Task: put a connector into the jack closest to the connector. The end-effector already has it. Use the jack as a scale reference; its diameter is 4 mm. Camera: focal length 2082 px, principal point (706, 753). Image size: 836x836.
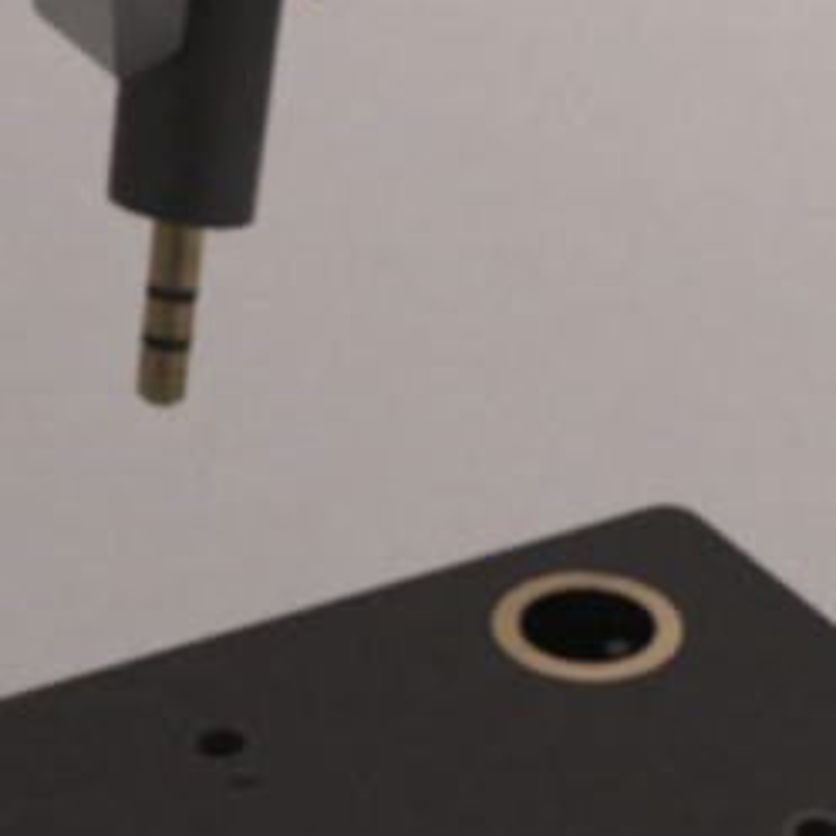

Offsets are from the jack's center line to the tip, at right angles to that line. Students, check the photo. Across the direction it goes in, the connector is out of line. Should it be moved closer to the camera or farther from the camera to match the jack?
Farther

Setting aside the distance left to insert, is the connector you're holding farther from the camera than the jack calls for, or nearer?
Nearer

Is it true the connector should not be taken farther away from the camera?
No

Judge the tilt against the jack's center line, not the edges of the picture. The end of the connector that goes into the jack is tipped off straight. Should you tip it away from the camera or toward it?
away

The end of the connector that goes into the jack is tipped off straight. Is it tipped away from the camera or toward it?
toward

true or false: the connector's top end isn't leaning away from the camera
false

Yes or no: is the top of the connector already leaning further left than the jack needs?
no

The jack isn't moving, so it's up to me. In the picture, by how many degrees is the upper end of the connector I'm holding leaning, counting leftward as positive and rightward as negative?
-11°

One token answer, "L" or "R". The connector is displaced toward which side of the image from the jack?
L
